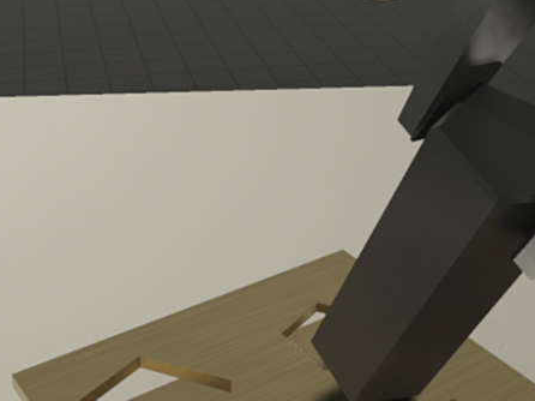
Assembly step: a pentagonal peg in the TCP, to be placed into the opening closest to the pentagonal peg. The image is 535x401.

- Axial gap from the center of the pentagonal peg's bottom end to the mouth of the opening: 8 mm

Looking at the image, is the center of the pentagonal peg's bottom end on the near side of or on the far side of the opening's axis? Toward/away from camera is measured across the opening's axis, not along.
Near side

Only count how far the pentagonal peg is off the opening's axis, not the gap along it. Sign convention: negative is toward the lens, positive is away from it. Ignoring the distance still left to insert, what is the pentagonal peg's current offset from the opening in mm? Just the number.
-19

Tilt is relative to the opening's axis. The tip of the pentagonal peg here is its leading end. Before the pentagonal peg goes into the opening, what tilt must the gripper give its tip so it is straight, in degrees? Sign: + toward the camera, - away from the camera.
+23°

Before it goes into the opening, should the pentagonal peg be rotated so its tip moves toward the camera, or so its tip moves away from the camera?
It should be rotated so its tip moves toward the camera.
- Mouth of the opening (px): (338, 333)
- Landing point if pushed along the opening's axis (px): (366, 374)

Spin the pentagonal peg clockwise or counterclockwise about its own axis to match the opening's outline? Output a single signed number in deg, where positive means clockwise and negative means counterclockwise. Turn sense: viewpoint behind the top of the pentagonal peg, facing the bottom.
-1
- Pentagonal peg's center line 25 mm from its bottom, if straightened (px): (375, 288)

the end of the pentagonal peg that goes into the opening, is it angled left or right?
left
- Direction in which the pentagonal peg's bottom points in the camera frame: [-0.16, 0.65, 0.74]
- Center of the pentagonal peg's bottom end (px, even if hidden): (368, 354)
